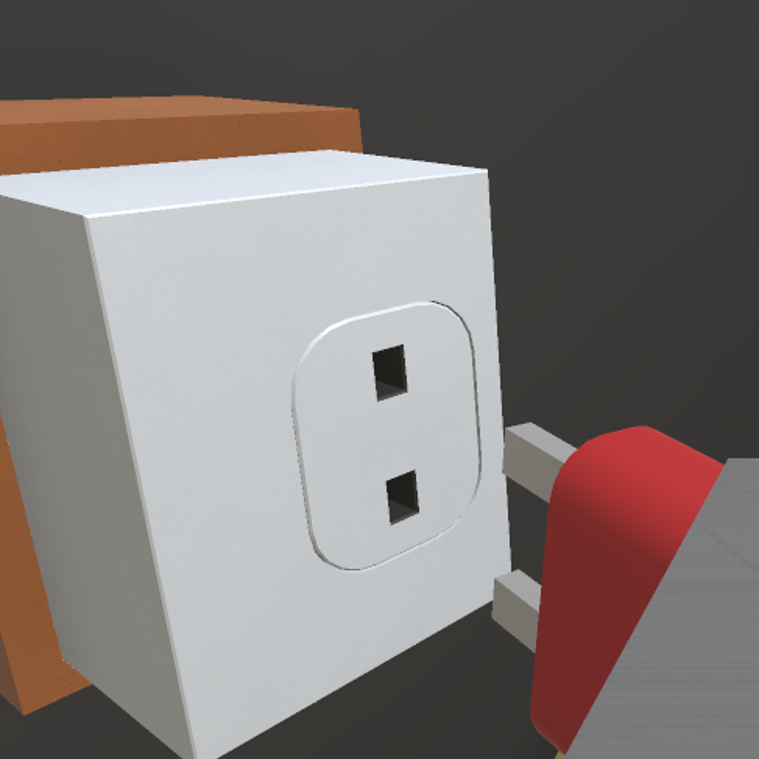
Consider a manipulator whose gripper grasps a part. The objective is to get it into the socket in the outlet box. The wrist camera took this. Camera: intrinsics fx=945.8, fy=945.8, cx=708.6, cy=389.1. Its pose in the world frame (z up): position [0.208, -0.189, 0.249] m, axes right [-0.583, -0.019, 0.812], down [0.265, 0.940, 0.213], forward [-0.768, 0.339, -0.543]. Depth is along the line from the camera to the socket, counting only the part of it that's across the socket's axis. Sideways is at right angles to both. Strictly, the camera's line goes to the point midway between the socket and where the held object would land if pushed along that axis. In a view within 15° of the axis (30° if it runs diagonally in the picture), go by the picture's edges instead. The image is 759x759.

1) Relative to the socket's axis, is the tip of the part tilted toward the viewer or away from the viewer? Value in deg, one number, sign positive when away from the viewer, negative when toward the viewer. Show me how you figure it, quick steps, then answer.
Tip at (508, 521)
20 mm back along its center line: (606, 589)
If it were straight, that would be at (622, 568)
The difference has a component of 5.6 px toward the viewer
At about 4.69 px/mm, that's 5.6 / 4.69 = 1.2 mm
Its back end leans asin(1.2 / 20) = 3° that way, so its tip points away from the viewer
So: 3

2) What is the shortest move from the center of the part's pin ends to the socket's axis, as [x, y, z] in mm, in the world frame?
[-10.0, 0.6, 0.0]

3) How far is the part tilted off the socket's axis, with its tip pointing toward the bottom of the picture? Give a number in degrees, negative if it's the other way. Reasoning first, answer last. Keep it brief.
Tip at (508, 521)
20 mm back along its center line: (606, 589)
If it were straight, that would be at (622, 568)
The difference has a component of 25.4 px toward the bottom of the picture
At about 8.43 px/mm, that's 25.4 / 8.43 = 3.0 mm
Its back end leans asin(3.0 / 20) = 9° that way, so its tip points toward the top of the picture
So: -9

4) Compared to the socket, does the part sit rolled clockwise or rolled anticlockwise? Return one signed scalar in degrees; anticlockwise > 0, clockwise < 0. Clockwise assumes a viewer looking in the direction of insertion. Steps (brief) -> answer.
Across its tip, its midline runs from (501, 611) to (515, 423)
Matched to the socket, that would run from (508, 608) to (508, 425)
So it's rolled about 4° clockwise
So: -4

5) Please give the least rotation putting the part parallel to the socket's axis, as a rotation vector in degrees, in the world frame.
[5, -8, 0]

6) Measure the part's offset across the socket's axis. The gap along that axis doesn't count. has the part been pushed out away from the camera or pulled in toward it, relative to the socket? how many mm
pulled in toward the camera, 8.4 mm

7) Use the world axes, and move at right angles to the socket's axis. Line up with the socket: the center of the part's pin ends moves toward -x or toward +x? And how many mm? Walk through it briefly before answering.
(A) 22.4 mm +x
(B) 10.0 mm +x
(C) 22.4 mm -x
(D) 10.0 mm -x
Move toward the bottom of the picture ≈ -5.4 mm, along [0.59, 0.81, 0.00]
Move away from the viewer ≈ 8.4 mm, along [-0.81, 0.59, 0.00]
x: -5.4 × 0.59 + 8.4 × -0.81 = -10.0 mm
So: D

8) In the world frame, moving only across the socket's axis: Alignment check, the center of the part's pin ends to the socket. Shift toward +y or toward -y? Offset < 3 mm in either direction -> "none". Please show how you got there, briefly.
Move toward the bottom of the picture ≈ -5.4 mm, along [0.59, 0.81, 0.00]
Move away from the viewer ≈ 8.4 mm, along [-0.81, 0.59, 0.00]
y: -5.4 × 0.81 + 8.4 × 0.59 = 0.6 mm
So: none
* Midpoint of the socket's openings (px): (396, 436)
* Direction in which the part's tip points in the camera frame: [-0.72, -0.33, 0.61]
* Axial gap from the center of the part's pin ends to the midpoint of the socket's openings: 36.9 mm
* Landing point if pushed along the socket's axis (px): (342, 452)
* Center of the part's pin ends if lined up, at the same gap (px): (561, 498)
